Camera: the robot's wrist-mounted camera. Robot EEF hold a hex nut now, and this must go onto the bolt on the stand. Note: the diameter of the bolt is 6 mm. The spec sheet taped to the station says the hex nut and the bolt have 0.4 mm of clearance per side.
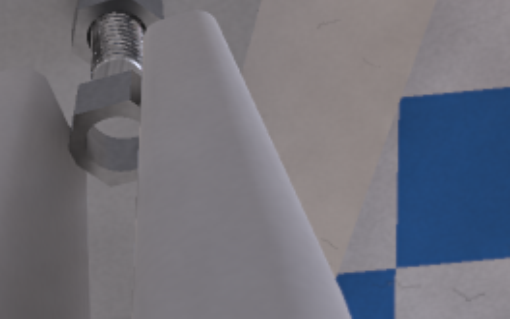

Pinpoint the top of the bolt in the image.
(118, 80)

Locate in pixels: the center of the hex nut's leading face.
(122, 112)

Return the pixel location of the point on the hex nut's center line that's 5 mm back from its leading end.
(120, 144)

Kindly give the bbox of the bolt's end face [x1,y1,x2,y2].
[90, 58, 145, 103]

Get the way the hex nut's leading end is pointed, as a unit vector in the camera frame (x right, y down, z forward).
[0.05, -0.59, 0.81]

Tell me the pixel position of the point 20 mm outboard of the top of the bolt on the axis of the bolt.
(121, 201)

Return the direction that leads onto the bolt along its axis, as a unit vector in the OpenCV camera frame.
[-0.01, -0.55, 0.84]

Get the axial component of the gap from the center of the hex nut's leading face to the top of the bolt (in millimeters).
7.7 mm

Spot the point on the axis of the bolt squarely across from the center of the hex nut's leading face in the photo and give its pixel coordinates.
(119, 123)

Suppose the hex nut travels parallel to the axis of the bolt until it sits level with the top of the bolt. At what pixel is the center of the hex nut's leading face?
(121, 69)

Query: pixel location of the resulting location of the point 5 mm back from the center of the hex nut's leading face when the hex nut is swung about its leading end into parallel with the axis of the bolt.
(123, 142)

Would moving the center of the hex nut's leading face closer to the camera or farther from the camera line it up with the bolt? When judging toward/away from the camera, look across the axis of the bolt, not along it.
farther

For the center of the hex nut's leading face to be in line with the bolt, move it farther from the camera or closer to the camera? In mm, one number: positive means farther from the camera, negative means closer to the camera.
1.4

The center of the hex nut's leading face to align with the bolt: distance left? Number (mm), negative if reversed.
0.3
